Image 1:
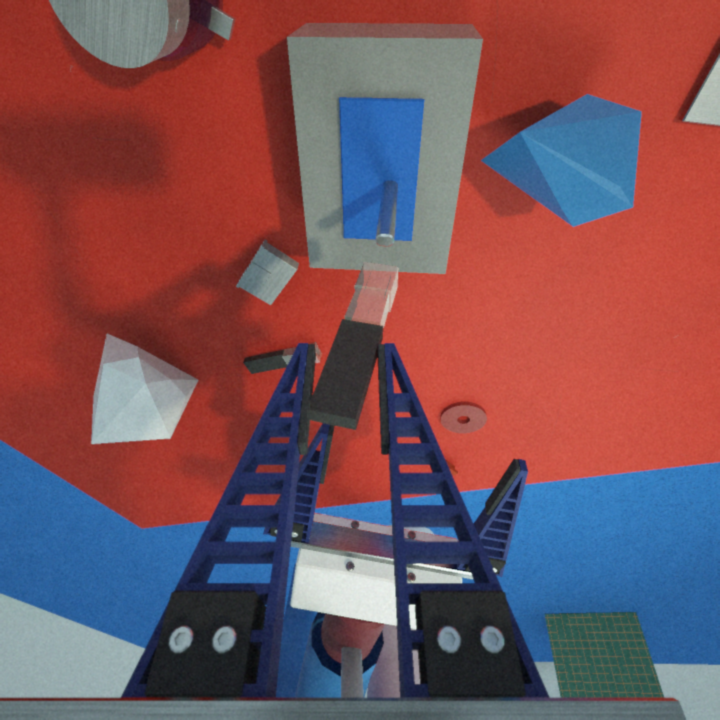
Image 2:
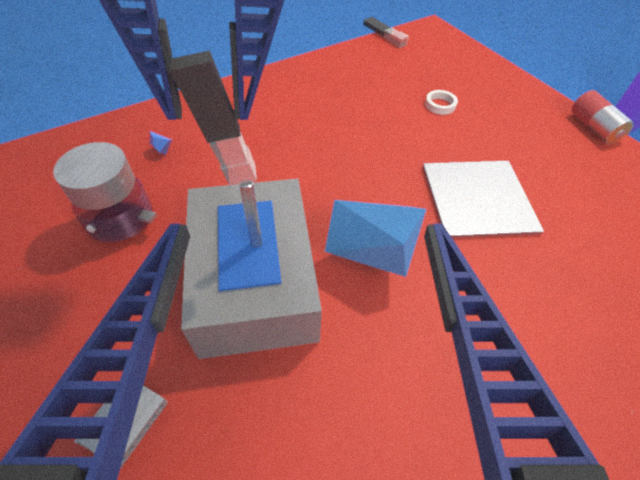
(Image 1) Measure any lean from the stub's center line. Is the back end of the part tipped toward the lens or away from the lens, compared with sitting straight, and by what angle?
Away from the lens, 8°
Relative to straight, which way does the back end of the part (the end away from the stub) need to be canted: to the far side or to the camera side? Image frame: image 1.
Camera side
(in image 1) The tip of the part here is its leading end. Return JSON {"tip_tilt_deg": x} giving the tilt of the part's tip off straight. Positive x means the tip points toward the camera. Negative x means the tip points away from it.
{"tip_tilt_deg": 8}
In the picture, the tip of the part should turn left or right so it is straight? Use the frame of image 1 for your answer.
left
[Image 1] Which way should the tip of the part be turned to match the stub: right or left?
Left
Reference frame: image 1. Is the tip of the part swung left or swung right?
It's swung right.
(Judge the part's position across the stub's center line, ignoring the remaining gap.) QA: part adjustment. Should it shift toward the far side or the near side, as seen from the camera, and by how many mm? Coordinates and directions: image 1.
Near side, 7.4 mm
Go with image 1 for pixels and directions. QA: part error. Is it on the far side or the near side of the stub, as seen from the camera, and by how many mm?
Far side, 7.4 mm
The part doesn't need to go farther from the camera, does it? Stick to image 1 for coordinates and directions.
No, it doesn't.
